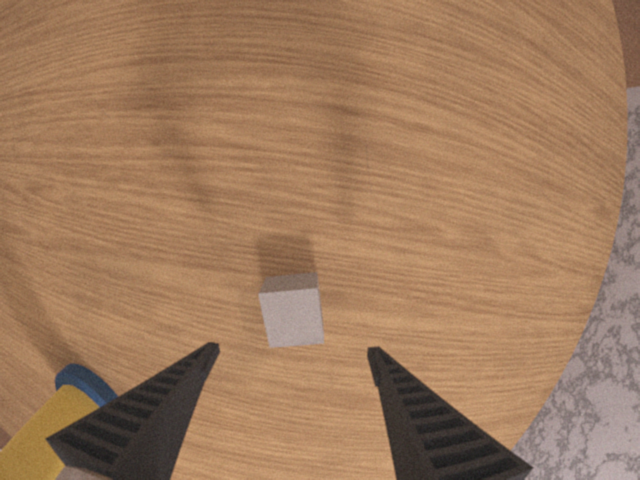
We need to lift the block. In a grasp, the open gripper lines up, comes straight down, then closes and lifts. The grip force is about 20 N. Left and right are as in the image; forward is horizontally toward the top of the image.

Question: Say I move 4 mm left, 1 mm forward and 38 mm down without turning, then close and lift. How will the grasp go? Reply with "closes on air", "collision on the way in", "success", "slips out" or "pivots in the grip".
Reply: success
